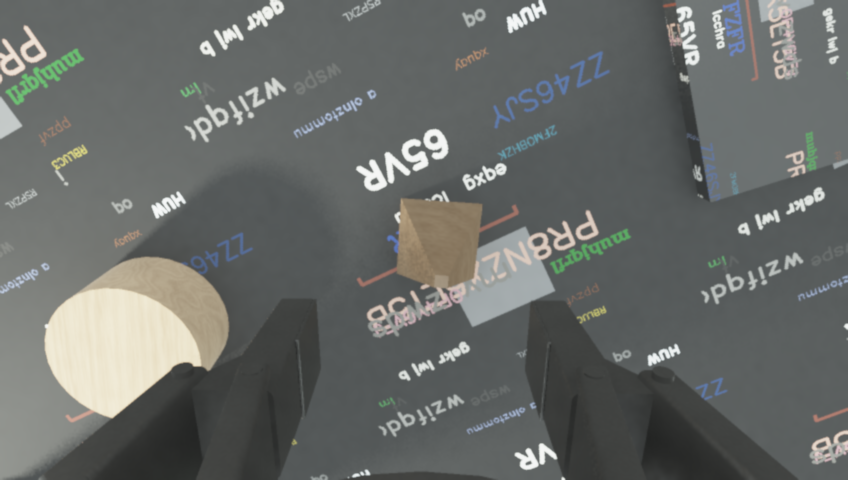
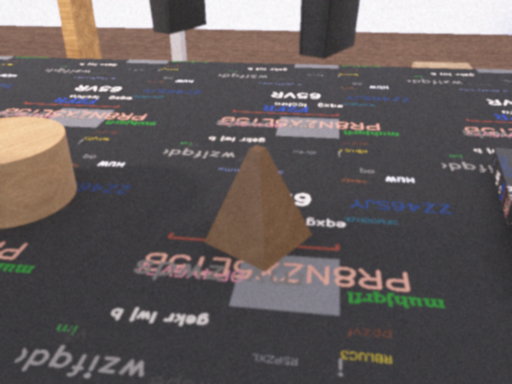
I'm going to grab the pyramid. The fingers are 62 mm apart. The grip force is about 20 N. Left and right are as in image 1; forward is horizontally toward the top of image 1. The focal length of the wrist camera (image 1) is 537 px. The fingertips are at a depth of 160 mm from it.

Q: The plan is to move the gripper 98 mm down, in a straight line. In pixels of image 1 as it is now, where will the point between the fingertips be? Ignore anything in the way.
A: (424, 229)

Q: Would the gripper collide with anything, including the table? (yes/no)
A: yes

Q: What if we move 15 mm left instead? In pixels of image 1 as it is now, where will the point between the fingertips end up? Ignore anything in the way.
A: (373, 335)

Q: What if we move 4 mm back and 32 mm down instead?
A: (423, 299)
